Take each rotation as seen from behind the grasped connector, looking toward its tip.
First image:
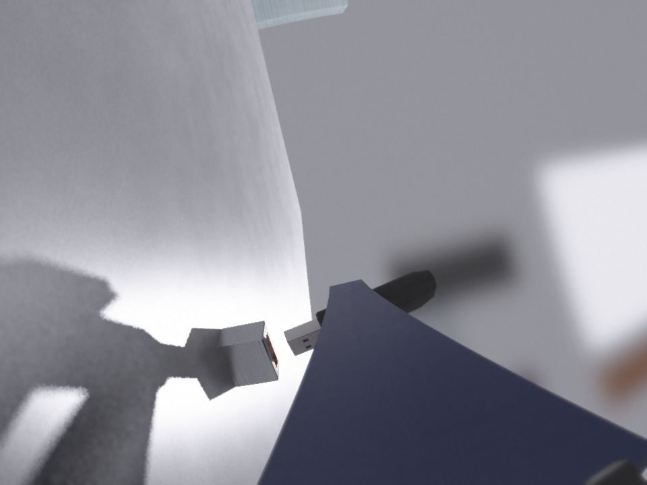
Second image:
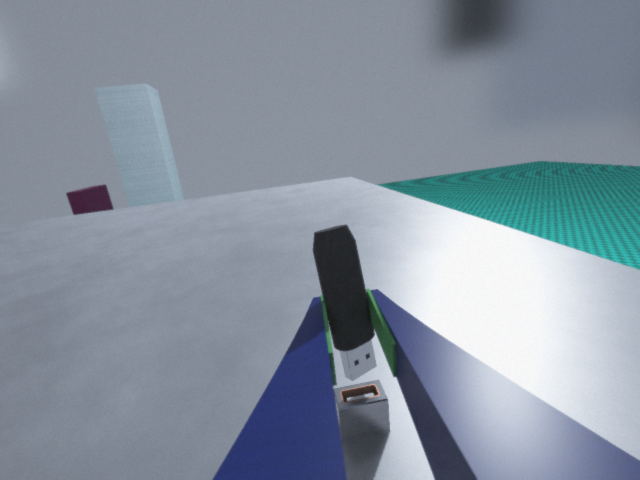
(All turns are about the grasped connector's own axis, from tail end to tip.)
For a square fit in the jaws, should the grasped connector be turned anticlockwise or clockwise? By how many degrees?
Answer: 30° clockwise
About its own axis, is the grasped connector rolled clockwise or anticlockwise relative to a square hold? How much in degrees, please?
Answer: 30° anticlockwise
